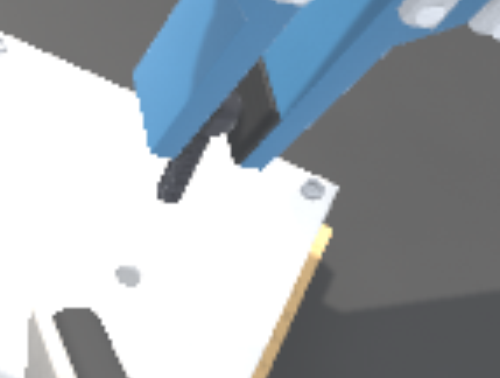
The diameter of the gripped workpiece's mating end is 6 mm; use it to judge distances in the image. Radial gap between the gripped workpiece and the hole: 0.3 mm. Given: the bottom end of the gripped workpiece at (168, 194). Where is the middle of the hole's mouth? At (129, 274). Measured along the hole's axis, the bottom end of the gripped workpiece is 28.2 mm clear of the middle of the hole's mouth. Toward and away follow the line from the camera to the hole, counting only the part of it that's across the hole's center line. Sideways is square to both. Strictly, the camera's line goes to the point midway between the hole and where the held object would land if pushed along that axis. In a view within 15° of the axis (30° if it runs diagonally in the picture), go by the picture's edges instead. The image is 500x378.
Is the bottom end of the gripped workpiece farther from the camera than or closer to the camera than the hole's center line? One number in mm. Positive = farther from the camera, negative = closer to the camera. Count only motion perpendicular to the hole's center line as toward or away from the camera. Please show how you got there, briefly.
Tip at (168, 194), hole at (129, 274)
Gap along the axis ≈ 28.2 mm
Pushed straight in, it lands at (131, 269)
Its miss has a component of 4.6 px farther from the camera
Scale that way ≈ 3.46 px/mm
Offset = 4.6 / 3.46 = 1.3 mm
Answer: +1.3
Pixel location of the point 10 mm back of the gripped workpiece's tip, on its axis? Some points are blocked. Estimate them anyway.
(182, 163)
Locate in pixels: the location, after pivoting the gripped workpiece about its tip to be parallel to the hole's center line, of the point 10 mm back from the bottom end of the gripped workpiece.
(182, 163)
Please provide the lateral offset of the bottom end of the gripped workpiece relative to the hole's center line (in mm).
1.3
